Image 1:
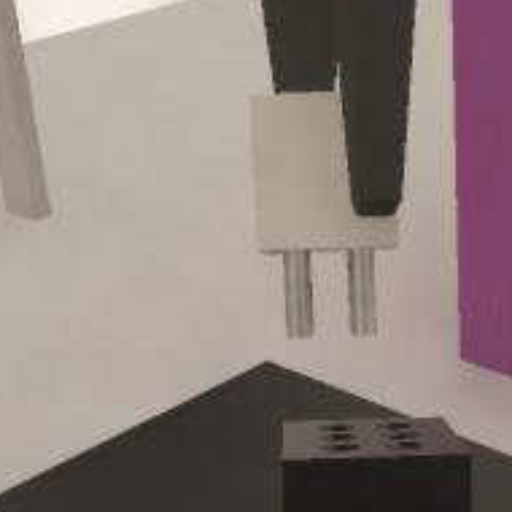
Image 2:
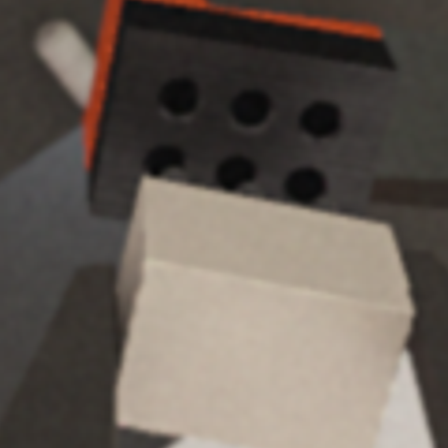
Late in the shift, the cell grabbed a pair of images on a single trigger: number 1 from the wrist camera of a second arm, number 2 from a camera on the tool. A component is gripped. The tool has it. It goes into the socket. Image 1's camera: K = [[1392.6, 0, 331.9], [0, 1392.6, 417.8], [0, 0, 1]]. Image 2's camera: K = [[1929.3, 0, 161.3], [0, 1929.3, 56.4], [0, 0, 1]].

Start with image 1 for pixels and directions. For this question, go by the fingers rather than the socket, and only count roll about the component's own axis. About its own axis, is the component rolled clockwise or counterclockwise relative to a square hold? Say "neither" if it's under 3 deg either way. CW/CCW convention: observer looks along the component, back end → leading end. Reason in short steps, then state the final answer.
Across its leading end, its midline runs from (292, 335) to (371, 331)
Square in the fingers, that would run from (293, 335) to (369, 331)
So it's rolled about 15° clockwise
Final answer: Clockwise
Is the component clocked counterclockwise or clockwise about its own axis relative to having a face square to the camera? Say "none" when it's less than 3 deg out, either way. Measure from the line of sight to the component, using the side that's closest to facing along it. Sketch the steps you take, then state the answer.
Across its leading end, its midline runs from (292, 335) to (371, 331)
Square to the camera, that would run from (292, 335) to (371, 331)
So it's rolled about 0°
Final answer: none
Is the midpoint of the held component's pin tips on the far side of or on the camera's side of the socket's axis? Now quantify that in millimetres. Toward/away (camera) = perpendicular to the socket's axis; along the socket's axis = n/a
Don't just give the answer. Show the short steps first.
Image 1: leading end at (331, 333), socket at (369, 436)
Image 2: leading end at (240, 230), socket at (243, 144)
Let g be the gap along the axis, d the offset away from image 1's camera, and s the offset to the right in image 1
s ≈ -4.5 mm
In image 1 it looks 13.5 mm out along the axis: 0.99 g + 0.16 d = 13.5
In image 2 it looks -2.7 mm across the axis (right is positive): -0.88 d + 0.47 s = -2.7
Solving: g = 13.5 mm, d = 0.7 mm
Final answer: Far side, 0.7 mm
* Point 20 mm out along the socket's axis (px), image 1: (365, 282)
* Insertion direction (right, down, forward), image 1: [0.03, 0.99, 0.15]
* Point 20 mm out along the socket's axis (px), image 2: (263, 218)
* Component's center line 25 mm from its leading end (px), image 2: (256, 346)
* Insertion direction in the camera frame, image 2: [-0.06, -0.34, 0.94]
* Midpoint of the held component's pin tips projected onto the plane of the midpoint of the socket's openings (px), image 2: (227, 179)
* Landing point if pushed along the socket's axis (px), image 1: (334, 436)
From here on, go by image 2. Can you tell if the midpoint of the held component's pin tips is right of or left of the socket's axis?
Left
